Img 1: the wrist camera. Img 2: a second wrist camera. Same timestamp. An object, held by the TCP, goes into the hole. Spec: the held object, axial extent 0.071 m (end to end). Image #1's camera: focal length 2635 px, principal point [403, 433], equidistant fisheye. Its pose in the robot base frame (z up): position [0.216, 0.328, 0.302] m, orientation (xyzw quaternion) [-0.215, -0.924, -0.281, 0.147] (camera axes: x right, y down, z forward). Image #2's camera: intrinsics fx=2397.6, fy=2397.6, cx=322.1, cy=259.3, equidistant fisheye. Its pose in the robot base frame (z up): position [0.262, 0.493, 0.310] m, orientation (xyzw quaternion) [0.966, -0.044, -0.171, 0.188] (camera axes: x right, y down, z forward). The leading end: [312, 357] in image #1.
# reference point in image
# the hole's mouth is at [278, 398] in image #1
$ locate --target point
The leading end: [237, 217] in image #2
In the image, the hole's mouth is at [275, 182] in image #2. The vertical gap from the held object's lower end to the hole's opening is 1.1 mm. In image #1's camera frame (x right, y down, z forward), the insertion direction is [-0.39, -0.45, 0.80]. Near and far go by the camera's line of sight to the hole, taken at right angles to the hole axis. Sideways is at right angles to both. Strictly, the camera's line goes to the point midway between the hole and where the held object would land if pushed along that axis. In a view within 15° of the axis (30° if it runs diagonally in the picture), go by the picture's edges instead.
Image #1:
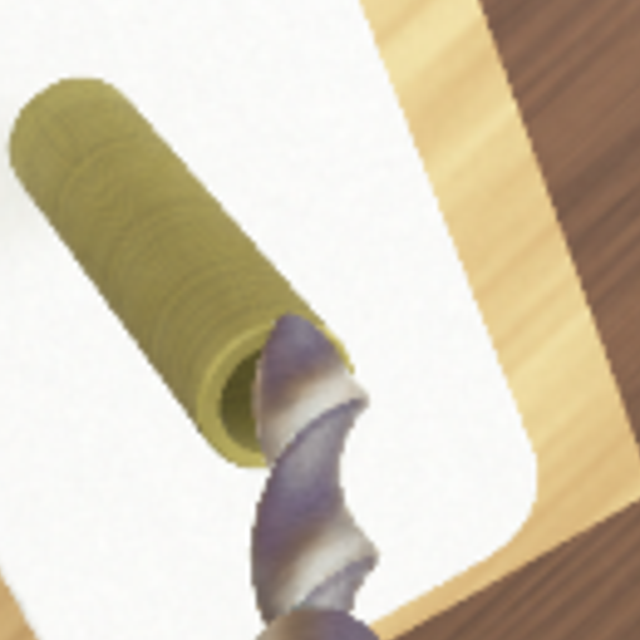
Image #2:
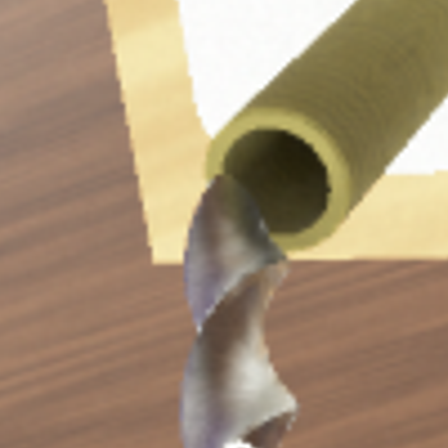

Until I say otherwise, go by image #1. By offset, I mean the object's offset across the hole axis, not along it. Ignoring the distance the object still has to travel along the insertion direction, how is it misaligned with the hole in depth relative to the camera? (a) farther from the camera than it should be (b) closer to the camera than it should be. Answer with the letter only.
b
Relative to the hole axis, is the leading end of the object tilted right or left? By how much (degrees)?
right, 17°
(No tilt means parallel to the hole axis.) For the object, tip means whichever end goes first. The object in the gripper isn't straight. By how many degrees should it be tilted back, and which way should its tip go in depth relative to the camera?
13°, tip toward the camera
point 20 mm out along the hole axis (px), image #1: [385, 532]
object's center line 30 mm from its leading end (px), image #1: [315, 578]
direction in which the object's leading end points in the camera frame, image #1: [-0.04, -0.48, 0.88]
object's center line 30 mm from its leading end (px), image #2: [239, 420]
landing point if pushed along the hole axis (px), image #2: [242, 212]
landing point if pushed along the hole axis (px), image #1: [306, 351]
